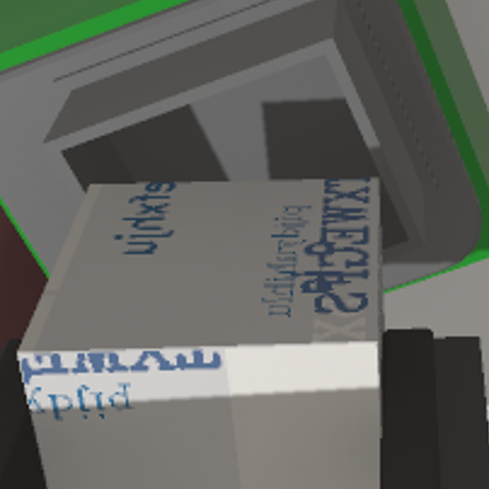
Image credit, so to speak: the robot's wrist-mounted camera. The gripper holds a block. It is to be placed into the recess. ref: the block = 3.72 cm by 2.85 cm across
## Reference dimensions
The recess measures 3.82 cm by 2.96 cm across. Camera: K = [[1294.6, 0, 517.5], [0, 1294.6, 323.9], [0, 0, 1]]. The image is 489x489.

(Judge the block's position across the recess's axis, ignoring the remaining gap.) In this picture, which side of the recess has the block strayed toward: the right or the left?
It has strayed toward the right.

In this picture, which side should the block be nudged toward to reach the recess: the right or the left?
It should be nudged toward the left.

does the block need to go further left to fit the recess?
yes

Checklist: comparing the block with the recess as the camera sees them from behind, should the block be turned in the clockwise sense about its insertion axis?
No

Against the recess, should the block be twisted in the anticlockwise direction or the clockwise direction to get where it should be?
anticlockwise

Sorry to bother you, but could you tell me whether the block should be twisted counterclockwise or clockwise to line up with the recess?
Counterclockwise

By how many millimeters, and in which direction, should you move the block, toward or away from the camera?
8.0 mm toward the camera

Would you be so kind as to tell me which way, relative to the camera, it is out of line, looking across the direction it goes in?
Away from the camera

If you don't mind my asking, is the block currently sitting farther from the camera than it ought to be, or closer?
farther
